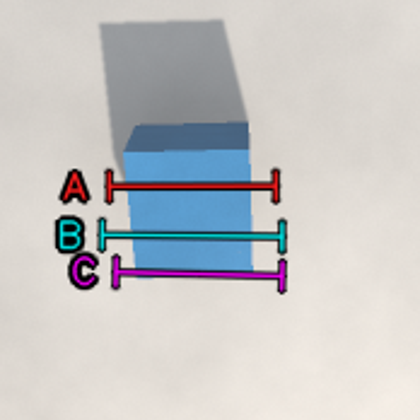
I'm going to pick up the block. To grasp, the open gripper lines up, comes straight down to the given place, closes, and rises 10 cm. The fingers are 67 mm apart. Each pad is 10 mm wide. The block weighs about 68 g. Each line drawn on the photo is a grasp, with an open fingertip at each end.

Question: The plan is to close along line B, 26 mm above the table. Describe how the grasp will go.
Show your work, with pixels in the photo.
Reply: Open fingertips: (102, 234) and (282, 236)
Way in: clear.
The fingers overlap it by 12 mm from their tips.
Width at the pads: 42 mm
Once gripped, the pads press on it head-on.
Weight: about 68 g
Center of mass: (193, 199), 12 mm horizontally from the middle of where it's gripped
The pads can hold that.
Answer: It's held firmly, and lifts cleanly.
